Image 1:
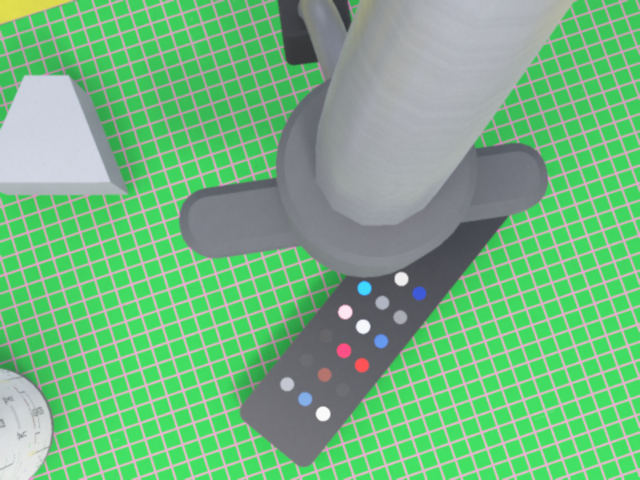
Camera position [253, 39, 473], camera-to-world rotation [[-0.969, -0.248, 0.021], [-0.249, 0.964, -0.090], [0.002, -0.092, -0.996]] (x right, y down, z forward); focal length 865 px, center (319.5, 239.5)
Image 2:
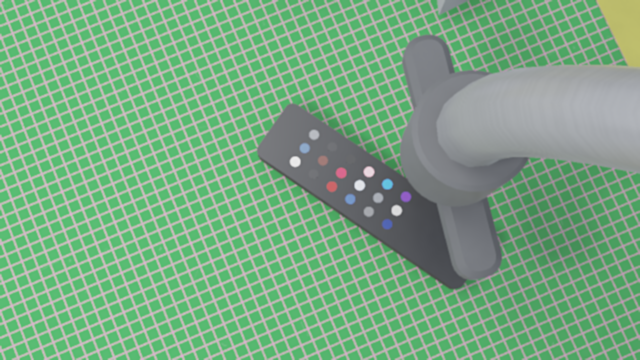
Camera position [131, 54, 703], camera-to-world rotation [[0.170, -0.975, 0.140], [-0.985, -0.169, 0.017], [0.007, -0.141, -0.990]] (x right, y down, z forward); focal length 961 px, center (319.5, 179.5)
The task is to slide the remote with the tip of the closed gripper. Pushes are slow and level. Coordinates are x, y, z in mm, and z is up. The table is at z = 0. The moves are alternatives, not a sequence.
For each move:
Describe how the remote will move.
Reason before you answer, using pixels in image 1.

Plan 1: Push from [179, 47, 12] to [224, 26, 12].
Center of mass: [376, 308]
Path: [449, 368] to [377, 309]
The line of the push goes through the center of mass.
That leaves almost no lever to turn it.
Answer: It slides along with almost no turn.

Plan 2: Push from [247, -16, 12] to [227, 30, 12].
Center of mass: [376, 308]
Path: [354, 223] to [369, 314]
Looking along the push, its line passes 4 mm right of the center of mass.
That leaves almost no lever to turn it.
Answer: It slides along with almost no turn.

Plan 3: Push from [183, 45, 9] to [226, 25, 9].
Center of mass: [376, 308]
Path: [442, 362] to [373, 306]
The line of the push goes through the center of mass.
That leaves almost no lever to turn it.
Answer: It slides along with almost no turn.
